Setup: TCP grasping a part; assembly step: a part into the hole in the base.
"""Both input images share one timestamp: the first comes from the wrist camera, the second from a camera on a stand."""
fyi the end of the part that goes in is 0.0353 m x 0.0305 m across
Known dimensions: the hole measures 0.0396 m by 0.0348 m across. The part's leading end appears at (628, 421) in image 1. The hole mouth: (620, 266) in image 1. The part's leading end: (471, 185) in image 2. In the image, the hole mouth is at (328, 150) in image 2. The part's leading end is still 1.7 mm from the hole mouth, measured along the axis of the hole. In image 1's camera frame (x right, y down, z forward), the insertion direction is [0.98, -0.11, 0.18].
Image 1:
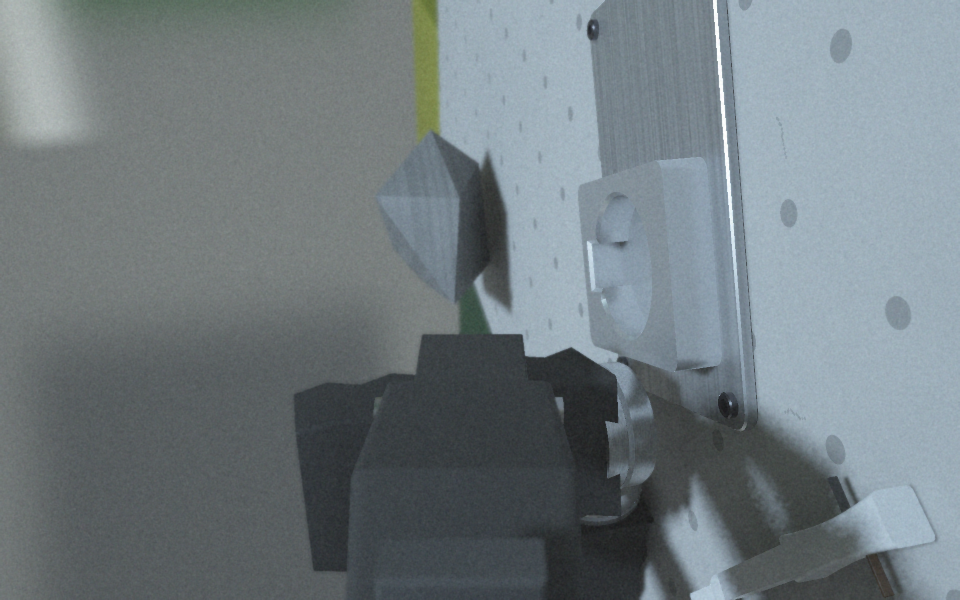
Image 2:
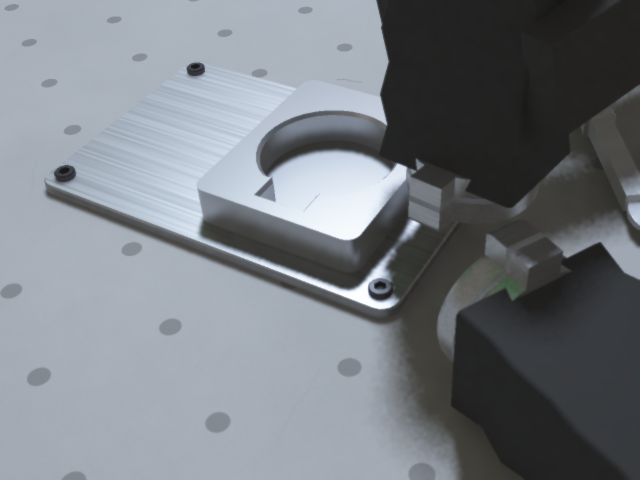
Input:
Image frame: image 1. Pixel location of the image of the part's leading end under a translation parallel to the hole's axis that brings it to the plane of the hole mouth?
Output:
(635, 420)

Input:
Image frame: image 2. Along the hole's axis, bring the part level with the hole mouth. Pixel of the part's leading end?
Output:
(470, 191)

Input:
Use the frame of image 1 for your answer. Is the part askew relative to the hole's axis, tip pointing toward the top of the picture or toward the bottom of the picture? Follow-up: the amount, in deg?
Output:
Up, 1 degree

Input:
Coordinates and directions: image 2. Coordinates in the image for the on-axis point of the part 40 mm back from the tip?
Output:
(486, 26)

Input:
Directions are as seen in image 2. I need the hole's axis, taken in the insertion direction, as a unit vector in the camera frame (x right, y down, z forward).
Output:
[0.06, 0.75, 0.66]

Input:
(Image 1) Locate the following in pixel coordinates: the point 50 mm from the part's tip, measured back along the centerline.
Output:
(431, 455)

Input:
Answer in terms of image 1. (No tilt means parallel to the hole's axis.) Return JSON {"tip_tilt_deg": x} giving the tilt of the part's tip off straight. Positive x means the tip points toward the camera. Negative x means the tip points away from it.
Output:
{"tip_tilt_deg": -3}

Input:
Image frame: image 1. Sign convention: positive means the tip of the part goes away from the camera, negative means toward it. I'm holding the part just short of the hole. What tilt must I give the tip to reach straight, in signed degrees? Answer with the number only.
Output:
-3

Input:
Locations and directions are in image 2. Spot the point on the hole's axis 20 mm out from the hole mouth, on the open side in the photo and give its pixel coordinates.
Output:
(323, 82)

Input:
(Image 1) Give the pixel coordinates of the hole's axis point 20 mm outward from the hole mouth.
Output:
(542, 275)

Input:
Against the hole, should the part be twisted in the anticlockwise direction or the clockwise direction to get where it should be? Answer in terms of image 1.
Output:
anticlockwise

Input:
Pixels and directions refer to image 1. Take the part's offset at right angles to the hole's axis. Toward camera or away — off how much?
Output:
5 mm away from the camera.

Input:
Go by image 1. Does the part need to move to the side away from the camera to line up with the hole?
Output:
No

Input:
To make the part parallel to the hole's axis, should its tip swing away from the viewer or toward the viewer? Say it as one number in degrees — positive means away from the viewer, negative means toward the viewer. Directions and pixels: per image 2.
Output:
3

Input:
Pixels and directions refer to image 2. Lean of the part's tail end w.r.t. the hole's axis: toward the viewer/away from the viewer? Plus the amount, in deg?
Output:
Away, 3 degrees

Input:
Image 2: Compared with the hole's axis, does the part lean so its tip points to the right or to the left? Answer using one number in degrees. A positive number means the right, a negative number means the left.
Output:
-2

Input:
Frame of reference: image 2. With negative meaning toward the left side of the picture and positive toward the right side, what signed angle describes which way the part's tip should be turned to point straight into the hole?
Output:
+2°
